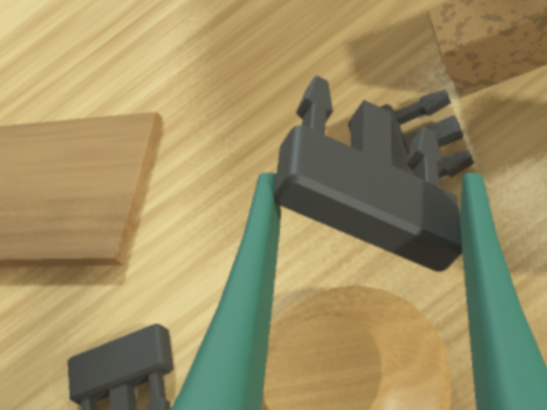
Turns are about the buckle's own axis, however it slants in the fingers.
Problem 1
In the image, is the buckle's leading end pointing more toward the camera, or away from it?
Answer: Away
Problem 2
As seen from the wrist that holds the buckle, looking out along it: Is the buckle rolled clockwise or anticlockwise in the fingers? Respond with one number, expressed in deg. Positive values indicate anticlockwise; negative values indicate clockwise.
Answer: -30
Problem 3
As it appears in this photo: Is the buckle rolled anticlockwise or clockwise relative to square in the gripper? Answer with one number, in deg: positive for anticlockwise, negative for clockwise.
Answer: -30
